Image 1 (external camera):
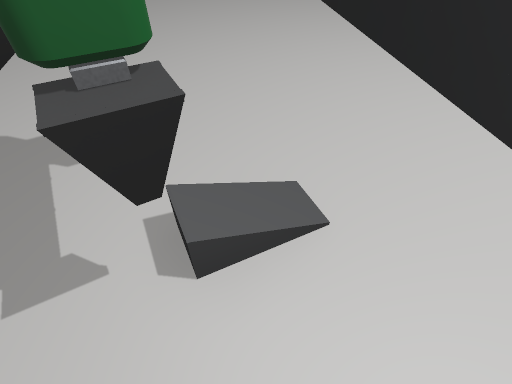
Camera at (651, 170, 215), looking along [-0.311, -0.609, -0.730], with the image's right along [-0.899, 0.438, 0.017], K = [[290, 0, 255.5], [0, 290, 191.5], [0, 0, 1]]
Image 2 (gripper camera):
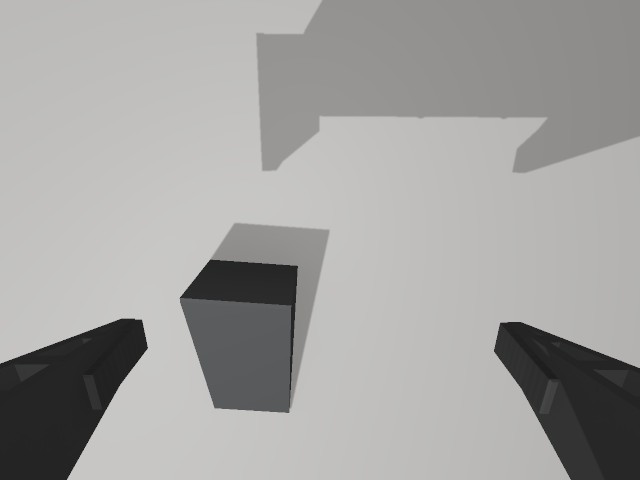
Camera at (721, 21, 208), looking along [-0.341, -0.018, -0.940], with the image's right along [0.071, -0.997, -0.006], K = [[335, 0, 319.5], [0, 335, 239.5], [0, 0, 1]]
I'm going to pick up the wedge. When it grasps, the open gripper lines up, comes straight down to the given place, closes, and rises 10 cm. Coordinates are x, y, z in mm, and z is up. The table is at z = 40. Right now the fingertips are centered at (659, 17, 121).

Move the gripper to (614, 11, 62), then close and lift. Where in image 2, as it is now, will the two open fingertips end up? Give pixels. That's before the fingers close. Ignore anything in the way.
(221, 336) and (429, 338)

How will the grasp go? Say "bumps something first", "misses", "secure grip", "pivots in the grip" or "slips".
bumps something first

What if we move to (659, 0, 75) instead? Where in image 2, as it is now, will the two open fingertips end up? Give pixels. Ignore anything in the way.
(237, 272) and (482, 274)
